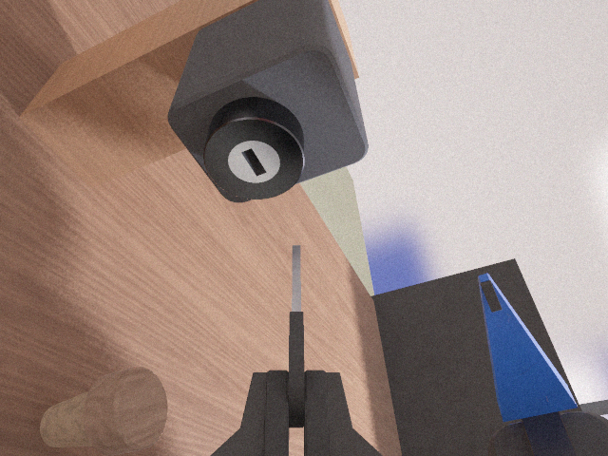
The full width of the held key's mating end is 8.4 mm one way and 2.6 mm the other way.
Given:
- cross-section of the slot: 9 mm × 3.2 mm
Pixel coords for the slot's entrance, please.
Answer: (254, 162)
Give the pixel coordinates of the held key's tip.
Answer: (296, 247)
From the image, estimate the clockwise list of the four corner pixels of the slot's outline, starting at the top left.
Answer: (241, 152), (251, 148), (266, 172), (256, 176)
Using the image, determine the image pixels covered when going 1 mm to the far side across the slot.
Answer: 2.9
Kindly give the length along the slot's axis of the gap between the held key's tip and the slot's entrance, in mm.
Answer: 2 mm
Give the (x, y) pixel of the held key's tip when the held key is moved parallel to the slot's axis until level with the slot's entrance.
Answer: (296, 242)
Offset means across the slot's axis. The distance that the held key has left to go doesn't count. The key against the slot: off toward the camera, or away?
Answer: away
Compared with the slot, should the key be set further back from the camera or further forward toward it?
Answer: Further forward
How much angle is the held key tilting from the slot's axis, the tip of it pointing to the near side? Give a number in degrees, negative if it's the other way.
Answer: 0
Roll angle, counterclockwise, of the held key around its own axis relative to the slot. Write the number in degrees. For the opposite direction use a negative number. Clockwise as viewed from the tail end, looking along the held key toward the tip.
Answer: -24
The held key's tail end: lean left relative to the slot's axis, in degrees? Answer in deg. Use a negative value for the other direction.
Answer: 1
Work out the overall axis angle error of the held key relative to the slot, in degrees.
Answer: 1°
